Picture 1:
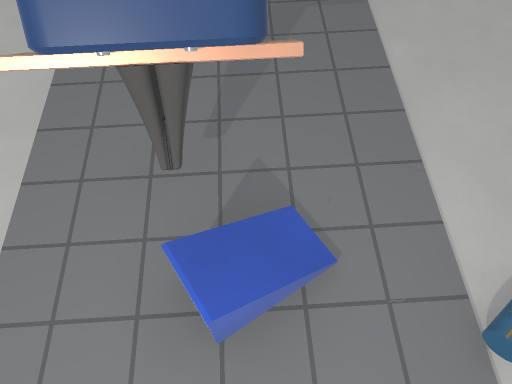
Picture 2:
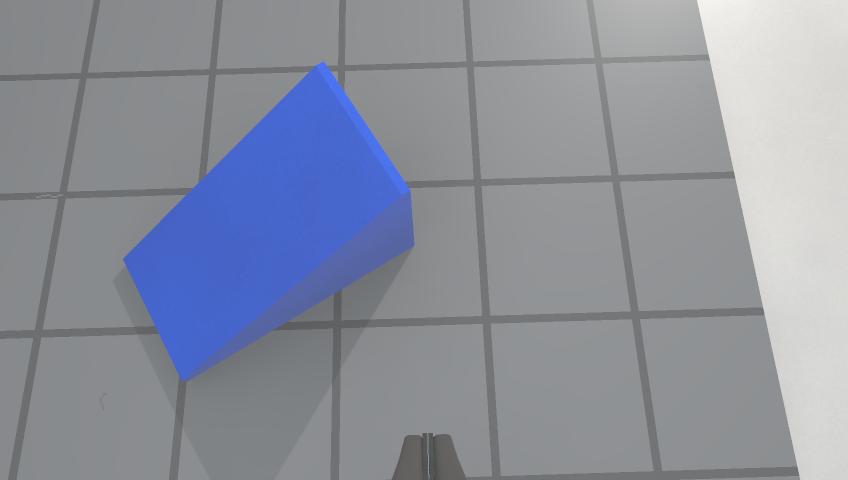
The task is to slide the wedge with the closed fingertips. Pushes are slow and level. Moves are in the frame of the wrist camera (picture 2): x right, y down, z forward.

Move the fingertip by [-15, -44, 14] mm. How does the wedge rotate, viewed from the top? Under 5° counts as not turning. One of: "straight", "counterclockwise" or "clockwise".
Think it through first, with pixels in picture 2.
The push goes from [428, 448] to [359, 229].
In picture 2, it goes mostly up.
The center of mass is at [292, 219]. Projected to the push's height, it's at [286, 210].
The push's line passes right of the center of mass.
Pushing up, right of the center of mass, turns it counterclockwise.
Answer: counterclockwise
